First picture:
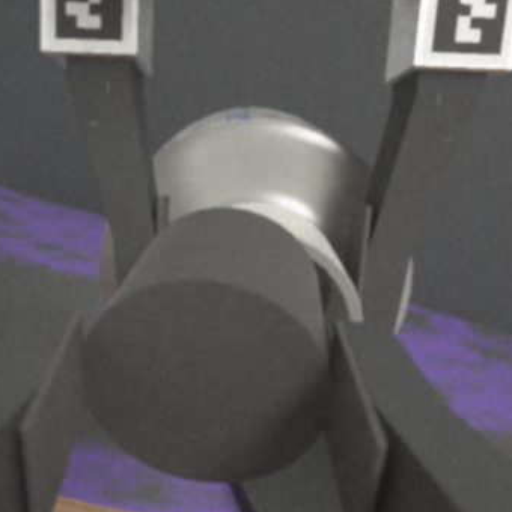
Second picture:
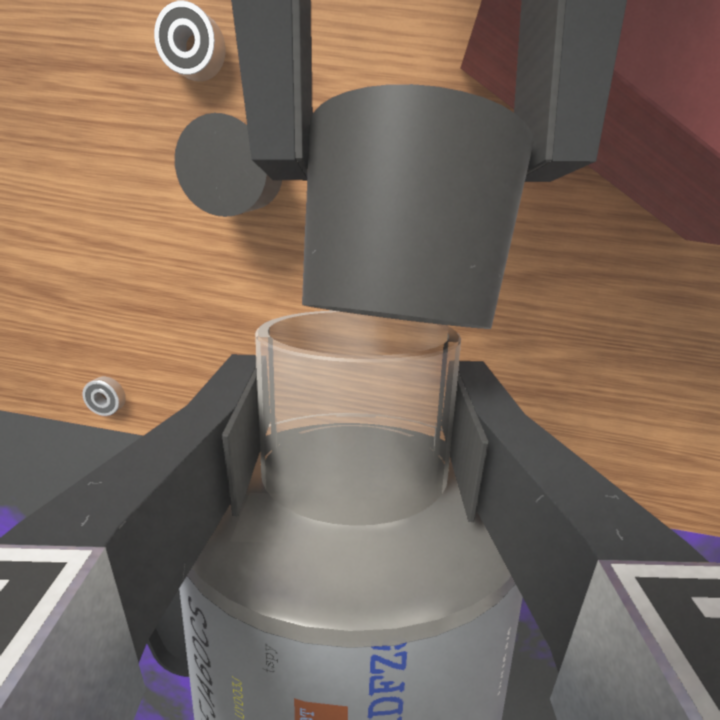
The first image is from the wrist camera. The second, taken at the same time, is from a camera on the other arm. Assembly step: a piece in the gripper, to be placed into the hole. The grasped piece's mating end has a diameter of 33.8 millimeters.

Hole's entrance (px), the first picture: (257, 334)
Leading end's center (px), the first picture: (227, 292)
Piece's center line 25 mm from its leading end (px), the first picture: (206, 376)
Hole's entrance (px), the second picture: (358, 329)
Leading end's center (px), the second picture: (395, 317)
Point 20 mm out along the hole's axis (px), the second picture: (361, 220)
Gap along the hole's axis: 4.6 mm
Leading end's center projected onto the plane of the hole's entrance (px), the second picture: (393, 343)
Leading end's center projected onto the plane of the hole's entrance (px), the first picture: (227, 284)
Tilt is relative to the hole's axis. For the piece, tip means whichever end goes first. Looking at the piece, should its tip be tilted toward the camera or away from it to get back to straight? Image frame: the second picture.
away
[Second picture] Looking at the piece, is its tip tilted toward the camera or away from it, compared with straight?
toward
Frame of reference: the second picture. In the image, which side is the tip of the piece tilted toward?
Left
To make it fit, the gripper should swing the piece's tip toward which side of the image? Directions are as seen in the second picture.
Right
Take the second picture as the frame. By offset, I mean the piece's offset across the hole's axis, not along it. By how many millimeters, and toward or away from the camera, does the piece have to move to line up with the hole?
9.0 mm away from the camera.
